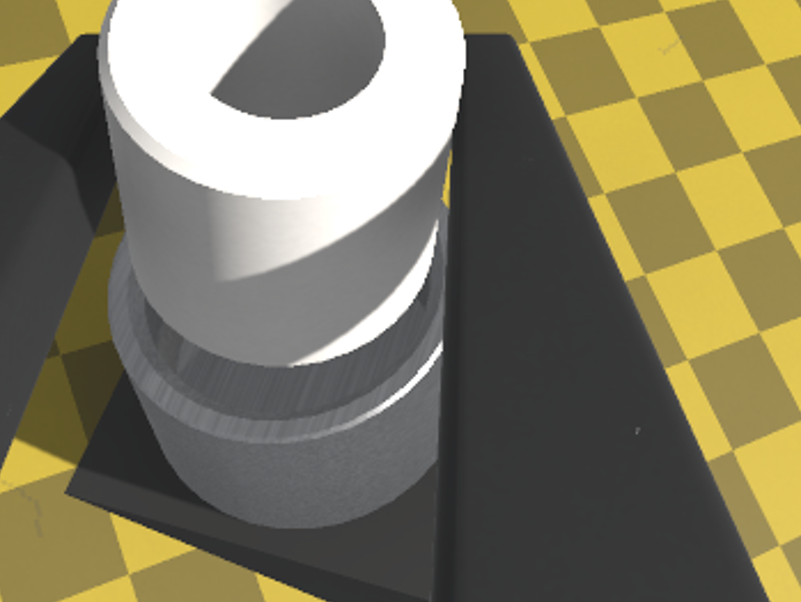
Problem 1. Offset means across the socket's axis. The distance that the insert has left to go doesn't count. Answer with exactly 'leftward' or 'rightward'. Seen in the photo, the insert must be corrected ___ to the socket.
leftward

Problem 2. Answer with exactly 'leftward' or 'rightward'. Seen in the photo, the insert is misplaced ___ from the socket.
rightward

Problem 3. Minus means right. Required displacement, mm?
0.8 mm

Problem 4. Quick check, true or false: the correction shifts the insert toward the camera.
False

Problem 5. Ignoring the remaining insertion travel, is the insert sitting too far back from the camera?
No.

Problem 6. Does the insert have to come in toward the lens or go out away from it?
out

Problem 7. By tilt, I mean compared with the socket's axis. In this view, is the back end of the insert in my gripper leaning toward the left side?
No

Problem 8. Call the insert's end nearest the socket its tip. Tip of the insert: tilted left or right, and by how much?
Left by 6°

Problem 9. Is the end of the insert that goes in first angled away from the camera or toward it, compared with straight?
away
